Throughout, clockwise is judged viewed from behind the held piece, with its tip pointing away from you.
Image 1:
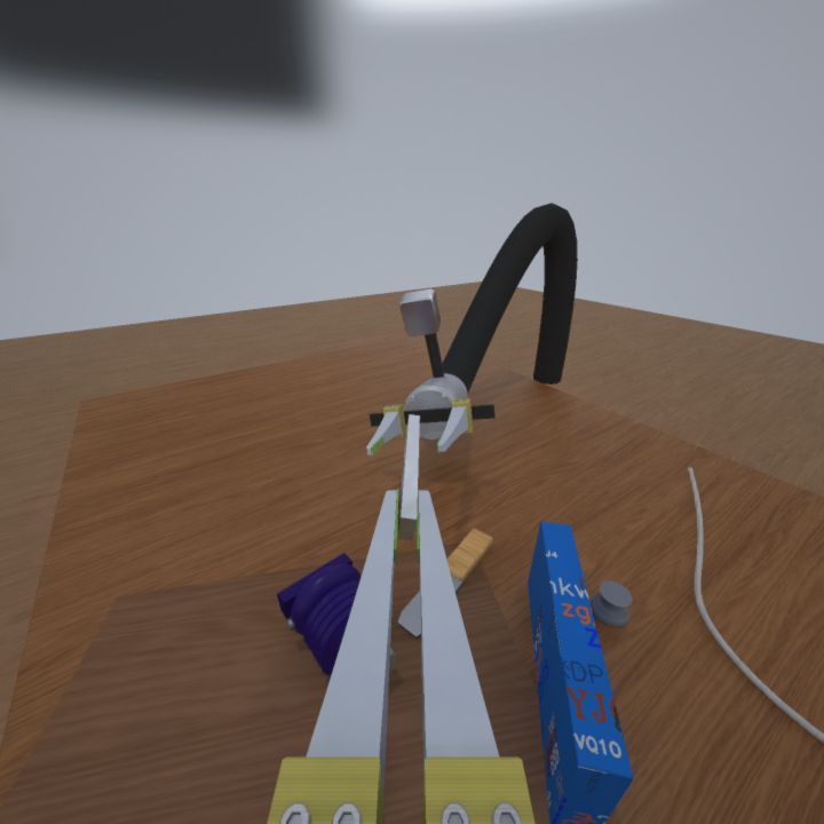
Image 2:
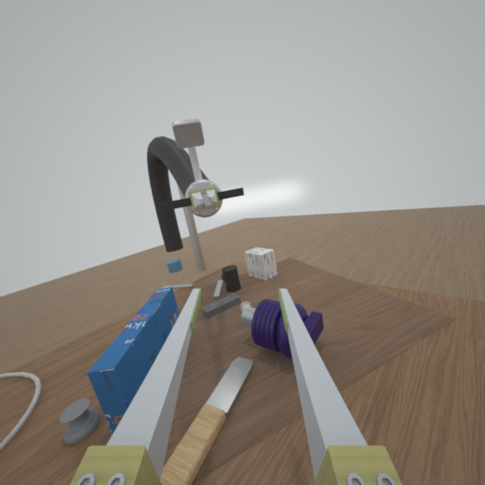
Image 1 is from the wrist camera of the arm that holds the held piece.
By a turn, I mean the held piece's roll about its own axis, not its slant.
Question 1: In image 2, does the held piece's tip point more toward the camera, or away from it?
Toward
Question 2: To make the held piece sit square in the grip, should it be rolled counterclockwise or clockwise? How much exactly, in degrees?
Counterclockwise, 9 degrees
